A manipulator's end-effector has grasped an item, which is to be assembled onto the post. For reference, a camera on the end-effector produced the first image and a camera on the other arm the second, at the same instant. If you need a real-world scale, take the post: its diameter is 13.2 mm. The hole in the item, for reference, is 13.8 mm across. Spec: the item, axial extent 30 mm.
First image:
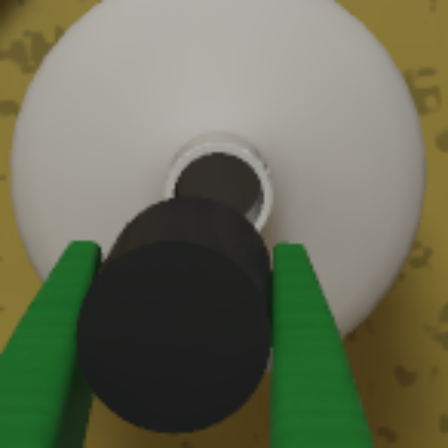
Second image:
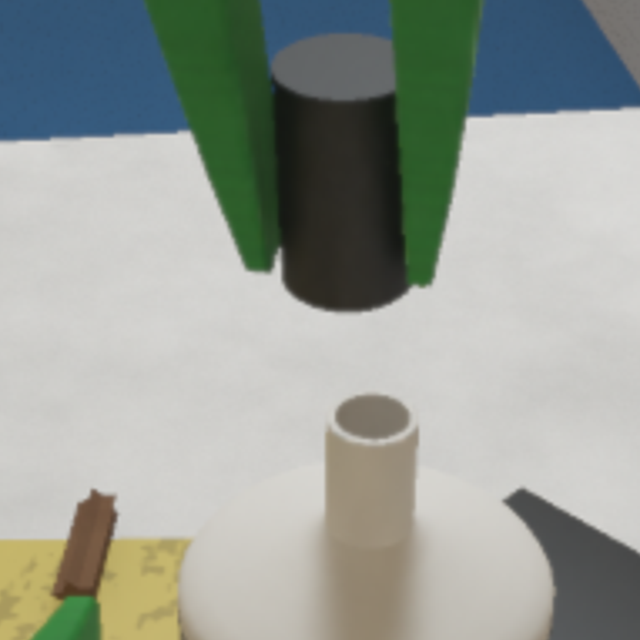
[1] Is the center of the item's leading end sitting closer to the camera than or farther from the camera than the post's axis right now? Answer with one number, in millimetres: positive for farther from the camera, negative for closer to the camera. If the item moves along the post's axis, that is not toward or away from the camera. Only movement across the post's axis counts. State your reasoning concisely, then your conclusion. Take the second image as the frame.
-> Leading end at (348, 276), post at (372, 416)
Gap along the axis ≈ 26.4 mm
Pushed straight on, it lands at (345, 438)
Its miss has a component of 22.3 px closer to the camera
Scale that way ≈ 4.33 px/mm
Offset = 22.3 / 4.33 = 5.2 mm
Answer: -5.2

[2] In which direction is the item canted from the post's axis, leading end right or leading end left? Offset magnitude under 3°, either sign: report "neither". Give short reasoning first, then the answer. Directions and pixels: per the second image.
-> Leading end at (348, 276)
30 mm back along its center line: (344, 67)
If it were straight, that would be at (353, 65)
The difference has a component of 8.9 px left
At about 8.36 px/mm, that's 8.9 / 8.36 = 1.1 mm
Its rear end leans asin(1.1 / 30) = 2° that way, so its leading end points right
Answer: neither

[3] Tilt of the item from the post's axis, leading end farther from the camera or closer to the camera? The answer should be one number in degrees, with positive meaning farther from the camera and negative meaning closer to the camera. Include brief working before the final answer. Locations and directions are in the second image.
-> If it were straight, the item would be seen about 58° from end-on
It's seen about 57° from end-on
Its rear end leans 58 - 57 = 1° closer to the camera, so its leading end points farther from the camera
Answer: +1
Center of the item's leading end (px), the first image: (189, 278)
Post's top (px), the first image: (218, 197)
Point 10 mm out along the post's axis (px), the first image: (218, 206)
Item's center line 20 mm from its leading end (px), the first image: (179, 315)
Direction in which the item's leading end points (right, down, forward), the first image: [0.01, -0.03, 1.00]
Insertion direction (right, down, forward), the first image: [-0.02, -0.01, 1.00]
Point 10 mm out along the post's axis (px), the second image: (374, 358)
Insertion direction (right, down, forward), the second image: [-0.06, 0.81, 0.58]
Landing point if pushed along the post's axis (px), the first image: (193, 244)

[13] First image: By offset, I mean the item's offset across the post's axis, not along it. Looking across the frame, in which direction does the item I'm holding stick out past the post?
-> To the left.

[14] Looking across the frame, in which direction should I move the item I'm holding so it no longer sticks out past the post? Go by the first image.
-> To the right.
